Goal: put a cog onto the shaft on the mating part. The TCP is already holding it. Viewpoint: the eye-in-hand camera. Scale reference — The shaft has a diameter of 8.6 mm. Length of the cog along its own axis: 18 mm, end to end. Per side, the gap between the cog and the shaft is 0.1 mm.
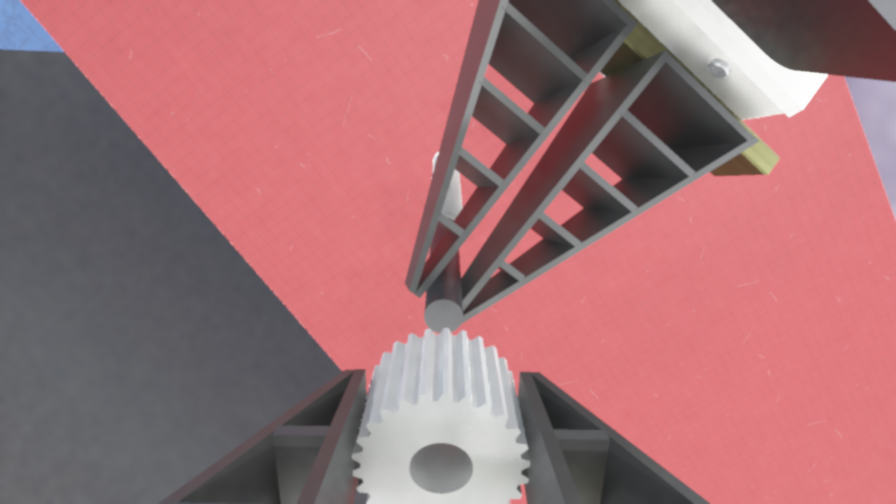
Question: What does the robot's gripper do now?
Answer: Swing the cog's rear end 2.6 degrees away from the camera, pivoting on its leading end. Then slide it straight on.

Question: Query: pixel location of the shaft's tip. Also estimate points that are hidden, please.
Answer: (443, 317)

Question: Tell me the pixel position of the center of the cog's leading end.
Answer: (442, 391)

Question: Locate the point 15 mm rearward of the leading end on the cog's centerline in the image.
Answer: (441, 454)

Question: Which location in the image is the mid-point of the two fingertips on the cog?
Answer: (442, 397)

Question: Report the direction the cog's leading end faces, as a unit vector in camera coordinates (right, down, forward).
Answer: [0.00, -0.34, 0.94]

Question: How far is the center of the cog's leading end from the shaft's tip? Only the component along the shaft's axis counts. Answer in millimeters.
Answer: 25.8 mm

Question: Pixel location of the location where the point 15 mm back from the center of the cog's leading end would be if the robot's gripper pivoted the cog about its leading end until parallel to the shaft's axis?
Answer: (441, 458)

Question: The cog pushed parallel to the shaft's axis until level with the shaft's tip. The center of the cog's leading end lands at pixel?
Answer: (443, 316)

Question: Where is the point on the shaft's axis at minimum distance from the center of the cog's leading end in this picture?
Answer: (442, 392)
